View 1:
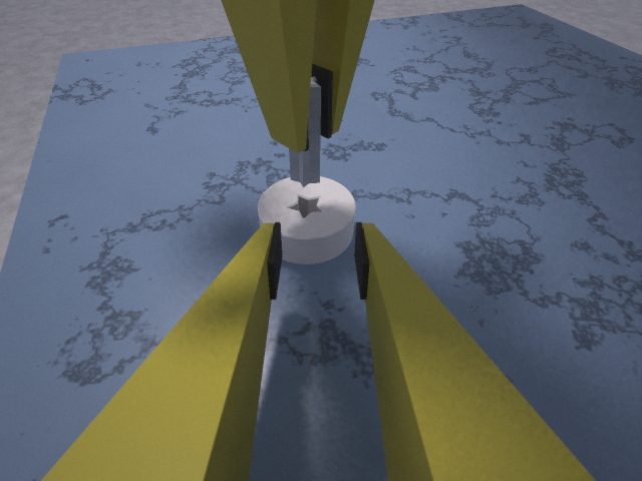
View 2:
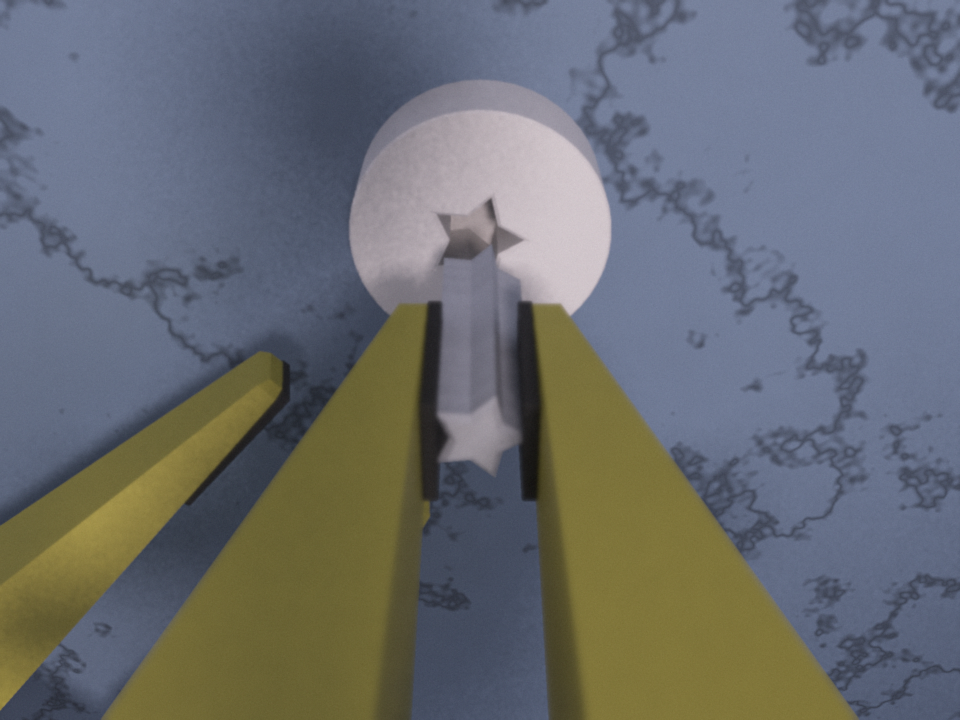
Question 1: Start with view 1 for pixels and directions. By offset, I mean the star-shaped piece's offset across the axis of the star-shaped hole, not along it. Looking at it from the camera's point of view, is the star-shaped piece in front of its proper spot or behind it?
behind
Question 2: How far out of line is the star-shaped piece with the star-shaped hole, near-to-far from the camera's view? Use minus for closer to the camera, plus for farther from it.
+0.7 mm
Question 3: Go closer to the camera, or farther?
Closer.
